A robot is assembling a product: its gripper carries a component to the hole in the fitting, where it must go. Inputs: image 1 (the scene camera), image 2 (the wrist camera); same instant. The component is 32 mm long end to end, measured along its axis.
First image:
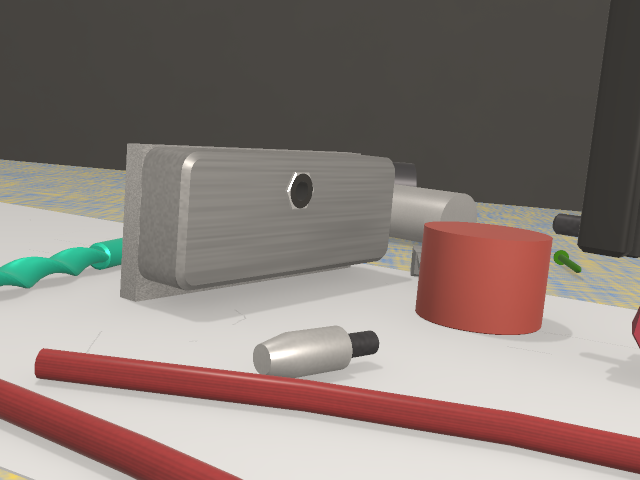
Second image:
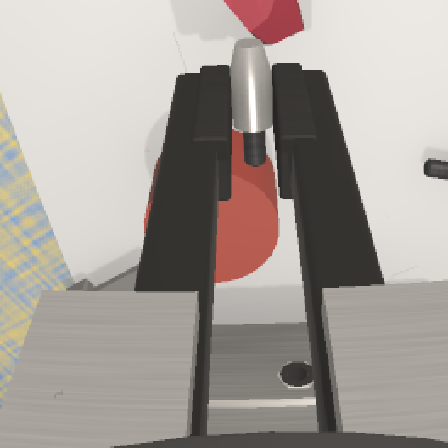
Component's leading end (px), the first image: [555, 223]
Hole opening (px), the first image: [301, 191]
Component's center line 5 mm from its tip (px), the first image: [574, 225]
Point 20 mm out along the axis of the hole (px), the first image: [354, 199]
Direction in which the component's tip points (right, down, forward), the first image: [-0.81, -0.15, 0.57]
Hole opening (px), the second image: [297, 373]
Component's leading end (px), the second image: [255, 162]
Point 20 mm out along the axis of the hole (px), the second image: [299, 327]
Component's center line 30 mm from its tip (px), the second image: [248, 49]
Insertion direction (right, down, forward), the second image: [0.04, 0.93, 0.37]
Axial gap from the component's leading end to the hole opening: 76 mm
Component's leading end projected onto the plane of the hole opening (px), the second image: [259, 376]
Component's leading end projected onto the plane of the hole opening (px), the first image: [325, 189]
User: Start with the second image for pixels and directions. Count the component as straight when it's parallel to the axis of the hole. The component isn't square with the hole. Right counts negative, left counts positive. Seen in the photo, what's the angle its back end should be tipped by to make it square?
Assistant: -2°
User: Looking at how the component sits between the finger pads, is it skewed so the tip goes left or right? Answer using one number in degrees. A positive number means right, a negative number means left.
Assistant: 2
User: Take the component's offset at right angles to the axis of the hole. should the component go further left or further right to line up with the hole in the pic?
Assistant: further right
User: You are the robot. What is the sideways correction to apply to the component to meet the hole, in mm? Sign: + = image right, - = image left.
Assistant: +12 mm
